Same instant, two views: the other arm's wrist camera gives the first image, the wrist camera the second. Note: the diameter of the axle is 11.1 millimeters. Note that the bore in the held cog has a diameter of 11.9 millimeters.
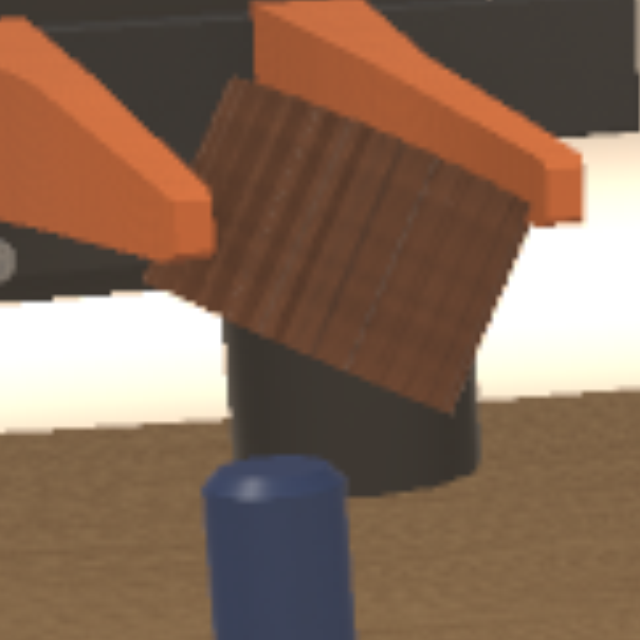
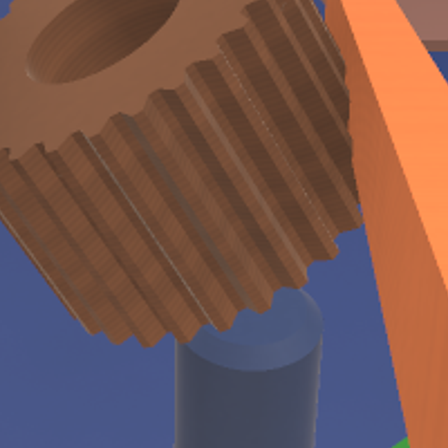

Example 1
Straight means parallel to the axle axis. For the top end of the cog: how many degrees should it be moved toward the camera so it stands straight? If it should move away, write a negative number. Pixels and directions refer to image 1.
+7.9°

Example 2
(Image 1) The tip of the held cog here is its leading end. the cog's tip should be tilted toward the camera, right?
no

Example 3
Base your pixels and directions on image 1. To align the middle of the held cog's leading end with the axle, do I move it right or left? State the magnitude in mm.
Left, 2 mm

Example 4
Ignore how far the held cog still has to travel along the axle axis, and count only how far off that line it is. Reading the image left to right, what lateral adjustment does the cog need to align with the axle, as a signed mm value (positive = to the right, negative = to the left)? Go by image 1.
-2 mm

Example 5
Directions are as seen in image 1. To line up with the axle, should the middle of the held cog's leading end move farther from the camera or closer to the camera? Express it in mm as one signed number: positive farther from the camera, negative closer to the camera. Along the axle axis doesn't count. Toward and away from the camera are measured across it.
-1

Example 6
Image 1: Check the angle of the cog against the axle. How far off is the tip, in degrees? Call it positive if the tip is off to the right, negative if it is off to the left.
-27.1°

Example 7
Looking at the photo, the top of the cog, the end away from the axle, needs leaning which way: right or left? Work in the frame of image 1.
left
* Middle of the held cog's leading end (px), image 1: (296, 347)
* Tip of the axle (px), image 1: (272, 467)
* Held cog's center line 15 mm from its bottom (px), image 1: (373, 169)
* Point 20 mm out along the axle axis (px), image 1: (254, 210)
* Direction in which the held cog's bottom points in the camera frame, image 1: [-0.39, 0.91, -0.13]
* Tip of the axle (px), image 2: (249, 306)
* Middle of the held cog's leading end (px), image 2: (218, 206)
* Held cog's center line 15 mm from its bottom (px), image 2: (117, 47)
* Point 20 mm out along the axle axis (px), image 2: (259, 77)
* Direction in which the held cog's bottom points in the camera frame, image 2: [0.47, 0.76, 0.45]
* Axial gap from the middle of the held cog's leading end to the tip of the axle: 9 mm
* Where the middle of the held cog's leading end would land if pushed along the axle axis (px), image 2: (215, 305)
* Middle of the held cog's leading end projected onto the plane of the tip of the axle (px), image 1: (304, 463)
